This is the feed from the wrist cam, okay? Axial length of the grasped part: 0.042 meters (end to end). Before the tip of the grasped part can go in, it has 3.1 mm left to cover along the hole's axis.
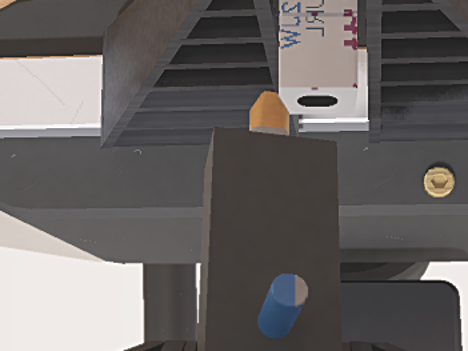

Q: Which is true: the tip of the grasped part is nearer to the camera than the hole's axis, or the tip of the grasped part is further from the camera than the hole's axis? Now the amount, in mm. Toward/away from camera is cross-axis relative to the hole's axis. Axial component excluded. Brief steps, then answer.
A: Tip at [269, 95], hole at [317, 101]
Gap along the axis ≈ 3.1 mm
Pushed straight in, it lands at [270, 67]
Its miss has a component of 33.7 px nearer to the camera
Scale that way ≈ 4.11 px/mm
Offset = 33.7 / 4.11 = 8.2 mm
Answer: nearer, 8.2 mm
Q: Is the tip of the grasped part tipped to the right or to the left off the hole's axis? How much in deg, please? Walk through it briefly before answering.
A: Tip at [269, 95]
20 mm back along its center line: [267, 268]
If it were straight, that would be at [267, 284]
The difference has a component of 1.6 px to the right
At about 10.4 px/mm, that's 1.6 / 10.4 = 0.2 mm
Its rear end leans asin(0.2 / 20) = 1° that way, so its tip points to the left
Answer: left, 1°
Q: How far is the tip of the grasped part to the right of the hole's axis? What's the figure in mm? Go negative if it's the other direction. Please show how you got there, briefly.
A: Tip at [269, 95], hole at [317, 101]
Gap along the axis ≈ 3.1 mm
Pushed straight in, it lands at [270, 67]
Its miss has a component of 47.5 px to the left
Scale that way ≈ 9.26 px/mm
Offset = 47.5 / 9.26 = 5.1 mm
Answer: -5.1
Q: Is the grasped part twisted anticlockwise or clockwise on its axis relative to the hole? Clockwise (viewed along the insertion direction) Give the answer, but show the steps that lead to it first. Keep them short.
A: Across its tip, its midline runs from [261, 93] to [278, 96]
Matched to the hole, that would run from [261, 95] to [278, 95]
So it's rolled about 12° clockwise
Answer: clockwise
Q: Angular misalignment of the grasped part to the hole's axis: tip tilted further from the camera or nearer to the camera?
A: further
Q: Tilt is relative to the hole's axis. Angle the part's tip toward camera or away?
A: toward
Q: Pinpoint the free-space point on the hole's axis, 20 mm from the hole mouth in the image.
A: [317, 274]
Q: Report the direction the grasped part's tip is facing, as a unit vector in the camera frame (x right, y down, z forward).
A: [0.00, -0.91, 0.42]
